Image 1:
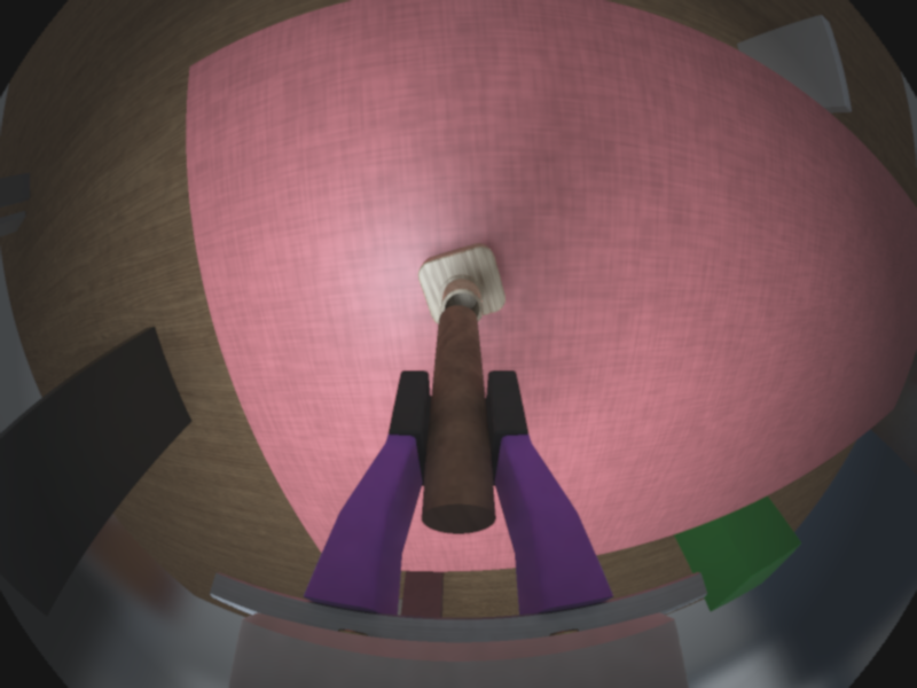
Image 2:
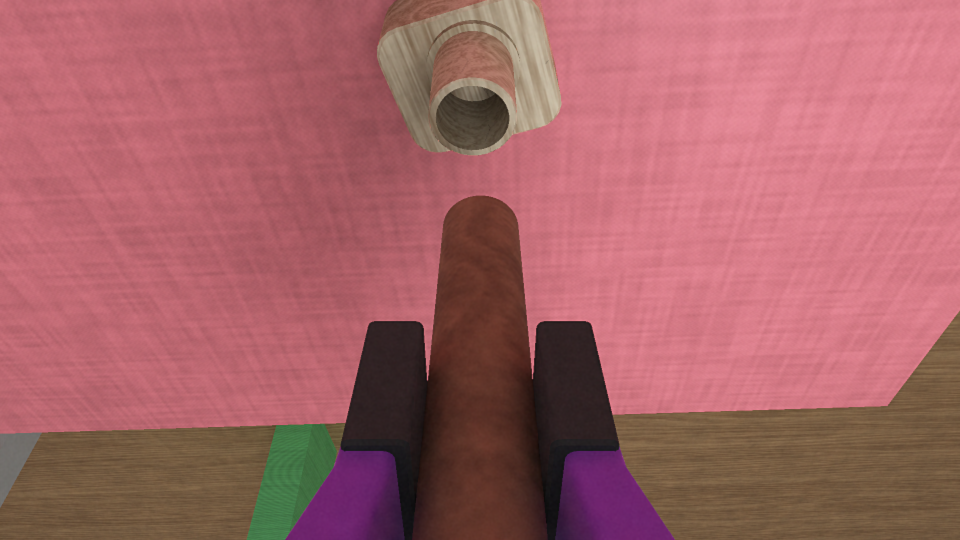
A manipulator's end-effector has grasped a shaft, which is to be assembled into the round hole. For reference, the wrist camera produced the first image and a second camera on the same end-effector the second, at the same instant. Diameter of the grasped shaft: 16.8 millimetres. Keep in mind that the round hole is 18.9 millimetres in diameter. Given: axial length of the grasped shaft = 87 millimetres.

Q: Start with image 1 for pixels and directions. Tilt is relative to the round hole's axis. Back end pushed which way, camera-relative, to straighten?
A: Toward the camera.
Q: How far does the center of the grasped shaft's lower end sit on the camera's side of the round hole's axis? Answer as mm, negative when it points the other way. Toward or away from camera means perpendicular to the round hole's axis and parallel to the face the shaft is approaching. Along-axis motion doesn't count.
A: 5.6
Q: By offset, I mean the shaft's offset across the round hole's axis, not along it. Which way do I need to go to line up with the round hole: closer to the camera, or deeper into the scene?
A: Deeper into the scene.
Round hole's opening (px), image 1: [462, 309]
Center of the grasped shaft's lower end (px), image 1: [458, 322]
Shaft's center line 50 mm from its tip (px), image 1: [458, 407]
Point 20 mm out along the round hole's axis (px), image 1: [462, 322]
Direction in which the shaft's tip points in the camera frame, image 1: [0.00, -0.56, 0.83]
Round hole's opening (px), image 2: [472, 119]
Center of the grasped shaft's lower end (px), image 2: [480, 228]
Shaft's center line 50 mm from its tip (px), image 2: [480, 396]
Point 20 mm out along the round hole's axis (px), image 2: [471, 165]
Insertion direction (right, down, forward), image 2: [0.00, -0.71, 0.70]
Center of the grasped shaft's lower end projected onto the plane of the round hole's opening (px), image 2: [480, 138]
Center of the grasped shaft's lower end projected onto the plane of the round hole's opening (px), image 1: [458, 299]
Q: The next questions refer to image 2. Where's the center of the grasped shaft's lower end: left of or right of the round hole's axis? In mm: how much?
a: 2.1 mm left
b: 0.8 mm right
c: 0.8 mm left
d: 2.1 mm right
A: d
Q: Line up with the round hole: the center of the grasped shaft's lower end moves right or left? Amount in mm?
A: Left, 2.1 mm
